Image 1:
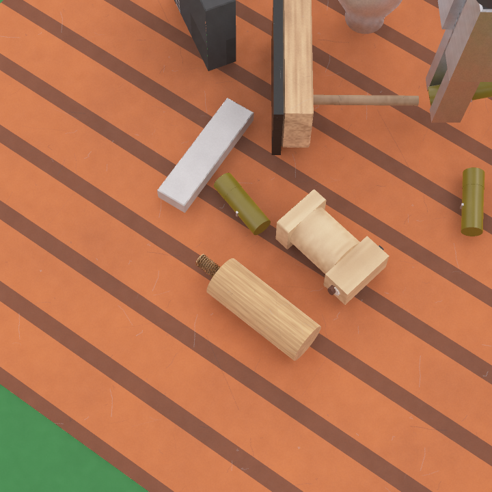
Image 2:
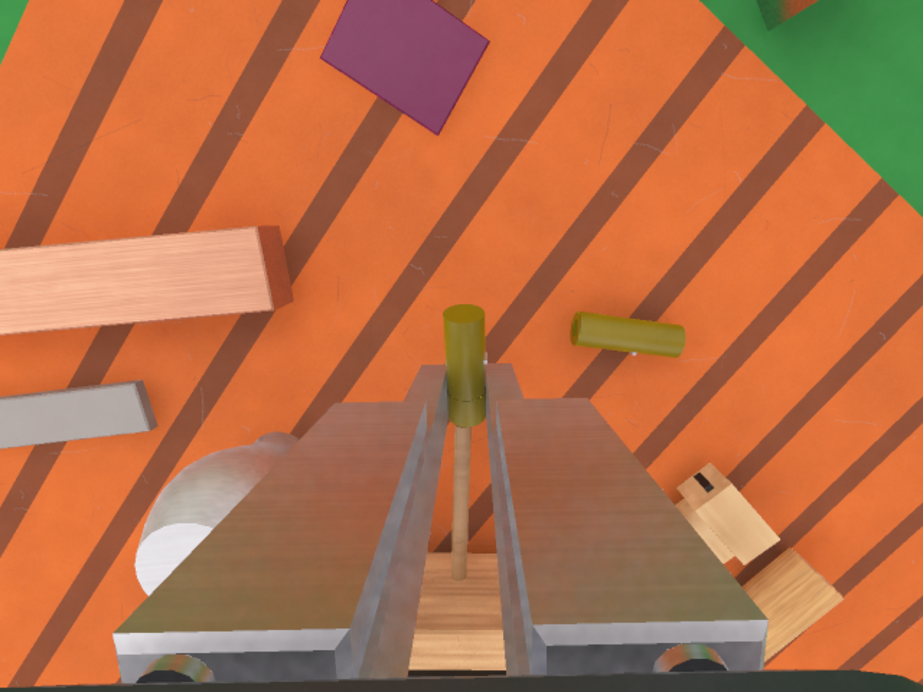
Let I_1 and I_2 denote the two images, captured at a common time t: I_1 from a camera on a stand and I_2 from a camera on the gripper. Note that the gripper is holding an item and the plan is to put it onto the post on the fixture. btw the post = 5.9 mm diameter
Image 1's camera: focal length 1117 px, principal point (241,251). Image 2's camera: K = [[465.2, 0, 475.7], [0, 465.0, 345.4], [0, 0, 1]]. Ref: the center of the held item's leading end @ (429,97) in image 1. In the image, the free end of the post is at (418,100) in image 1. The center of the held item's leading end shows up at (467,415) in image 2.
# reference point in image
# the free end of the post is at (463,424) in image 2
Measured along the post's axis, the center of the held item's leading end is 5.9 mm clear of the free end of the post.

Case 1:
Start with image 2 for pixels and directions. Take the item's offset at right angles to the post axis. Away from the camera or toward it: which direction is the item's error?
Toward the camera.

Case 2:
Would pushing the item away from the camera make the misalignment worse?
No

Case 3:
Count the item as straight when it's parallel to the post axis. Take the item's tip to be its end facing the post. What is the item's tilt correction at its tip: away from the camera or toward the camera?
The tip needs 16° toward the camera.

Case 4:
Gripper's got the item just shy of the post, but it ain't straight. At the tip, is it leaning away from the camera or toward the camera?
Away
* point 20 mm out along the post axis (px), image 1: (452,100)
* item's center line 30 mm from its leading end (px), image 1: (481,87)
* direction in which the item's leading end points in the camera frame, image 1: [-0.96, 0.15, 0.24]
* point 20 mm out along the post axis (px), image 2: (464,370)
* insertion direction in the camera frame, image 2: [-0.03, 0.97, 0.26]
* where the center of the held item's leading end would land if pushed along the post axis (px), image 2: (466,431)
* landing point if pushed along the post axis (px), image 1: (419,97)
